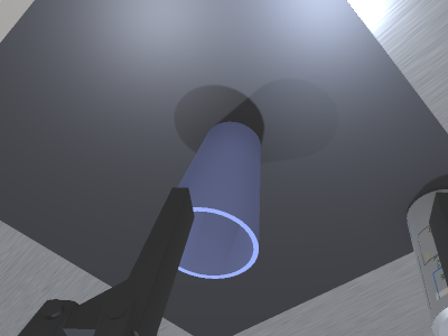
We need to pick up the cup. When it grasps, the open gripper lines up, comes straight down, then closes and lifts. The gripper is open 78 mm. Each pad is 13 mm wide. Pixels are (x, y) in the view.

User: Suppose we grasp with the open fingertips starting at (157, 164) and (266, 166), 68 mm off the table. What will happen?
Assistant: It slips out as the fingers close.
